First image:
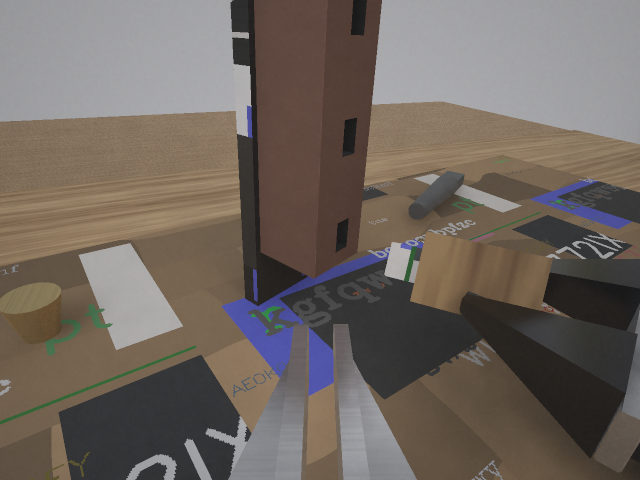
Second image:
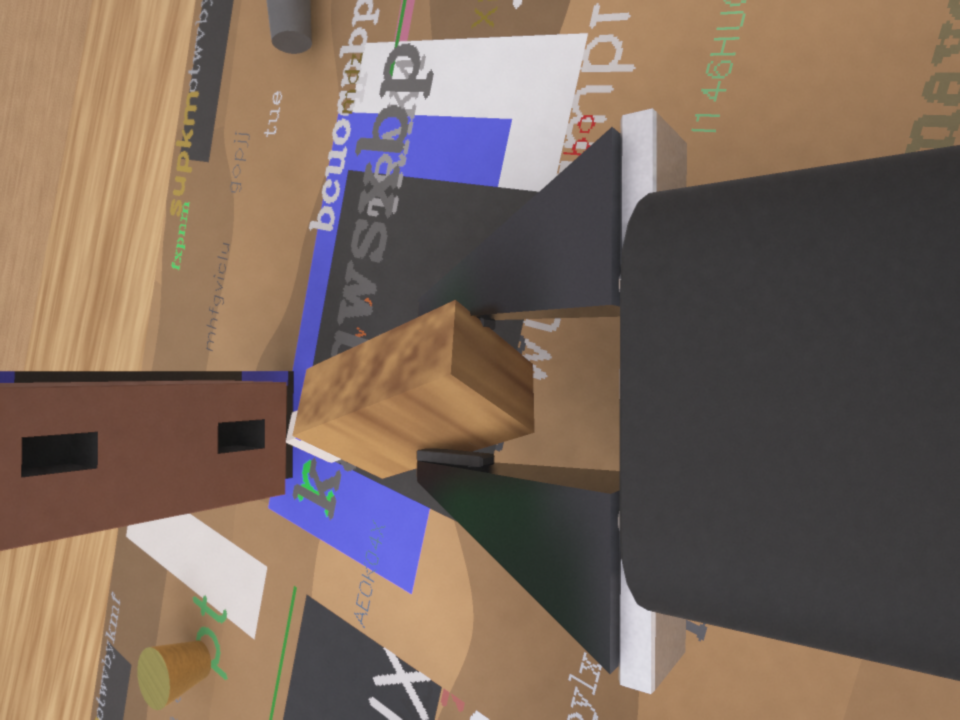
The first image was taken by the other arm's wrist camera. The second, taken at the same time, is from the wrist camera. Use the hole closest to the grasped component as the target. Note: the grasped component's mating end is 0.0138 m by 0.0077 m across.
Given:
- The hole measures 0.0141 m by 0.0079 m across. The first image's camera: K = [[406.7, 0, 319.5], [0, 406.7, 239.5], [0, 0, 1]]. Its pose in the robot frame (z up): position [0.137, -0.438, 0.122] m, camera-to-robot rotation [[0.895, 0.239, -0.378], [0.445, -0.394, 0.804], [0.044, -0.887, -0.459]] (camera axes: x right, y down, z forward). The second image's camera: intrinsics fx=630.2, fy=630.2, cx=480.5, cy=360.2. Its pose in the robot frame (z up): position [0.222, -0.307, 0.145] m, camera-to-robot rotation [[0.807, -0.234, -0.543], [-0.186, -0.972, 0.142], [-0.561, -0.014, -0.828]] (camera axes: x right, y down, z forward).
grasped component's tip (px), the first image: (389, 258)
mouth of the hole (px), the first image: (342, 235)
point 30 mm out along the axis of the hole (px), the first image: (403, 259)
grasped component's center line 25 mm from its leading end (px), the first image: (452, 273)
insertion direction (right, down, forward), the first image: [-0.77, -0.32, 0.55]
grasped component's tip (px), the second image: (310, 438)
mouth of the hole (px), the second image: (242, 435)
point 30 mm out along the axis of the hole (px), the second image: (321, 444)
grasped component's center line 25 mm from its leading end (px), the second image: (384, 410)
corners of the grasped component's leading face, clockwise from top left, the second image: (291, 414), (333, 435), (328, 461), (285, 442)
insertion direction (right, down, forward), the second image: [-0.83, 0.00, 0.56]
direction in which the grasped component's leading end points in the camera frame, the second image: [-0.80, 0.31, 0.51]
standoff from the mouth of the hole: 23.6 mm
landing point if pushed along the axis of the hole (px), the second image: (249, 432)
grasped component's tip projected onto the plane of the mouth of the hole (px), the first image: (342, 239)
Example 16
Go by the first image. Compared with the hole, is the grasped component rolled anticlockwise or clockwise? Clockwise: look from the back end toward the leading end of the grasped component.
clockwise
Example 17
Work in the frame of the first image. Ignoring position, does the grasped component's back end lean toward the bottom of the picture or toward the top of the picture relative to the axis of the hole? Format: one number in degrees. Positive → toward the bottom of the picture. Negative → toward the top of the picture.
-9
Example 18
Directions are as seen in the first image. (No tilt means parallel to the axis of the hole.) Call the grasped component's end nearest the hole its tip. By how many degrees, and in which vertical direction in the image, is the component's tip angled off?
9° down
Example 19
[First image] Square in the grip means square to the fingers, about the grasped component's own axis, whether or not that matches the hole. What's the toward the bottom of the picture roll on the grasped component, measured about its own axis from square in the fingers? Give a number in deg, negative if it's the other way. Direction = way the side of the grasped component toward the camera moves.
-28
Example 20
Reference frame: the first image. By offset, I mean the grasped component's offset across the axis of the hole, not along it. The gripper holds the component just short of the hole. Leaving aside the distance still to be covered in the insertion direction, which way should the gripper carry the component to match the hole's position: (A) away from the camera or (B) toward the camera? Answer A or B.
B
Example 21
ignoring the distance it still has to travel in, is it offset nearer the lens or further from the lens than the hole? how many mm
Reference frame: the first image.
further from the lens, 1.8 mm
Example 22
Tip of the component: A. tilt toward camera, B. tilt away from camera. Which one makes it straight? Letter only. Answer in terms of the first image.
B
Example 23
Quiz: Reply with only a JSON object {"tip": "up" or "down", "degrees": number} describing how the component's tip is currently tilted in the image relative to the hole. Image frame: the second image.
{"tip": "down", "degrees": 18}
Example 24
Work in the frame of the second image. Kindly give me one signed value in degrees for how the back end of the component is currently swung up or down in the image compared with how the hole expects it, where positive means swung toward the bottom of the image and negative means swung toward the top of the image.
-18°
